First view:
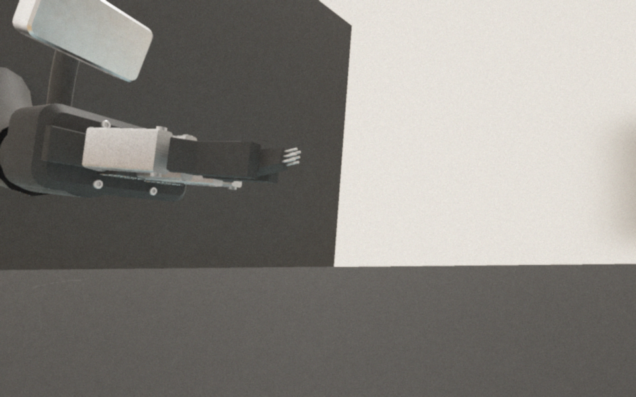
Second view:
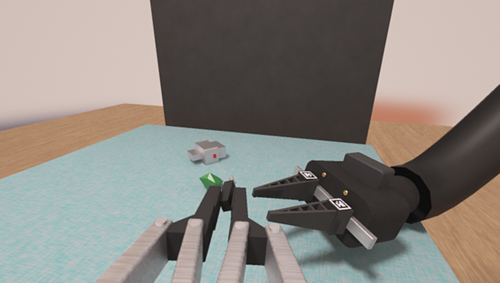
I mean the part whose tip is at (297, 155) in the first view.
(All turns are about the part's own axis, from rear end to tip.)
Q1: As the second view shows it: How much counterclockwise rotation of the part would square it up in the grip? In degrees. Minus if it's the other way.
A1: -21
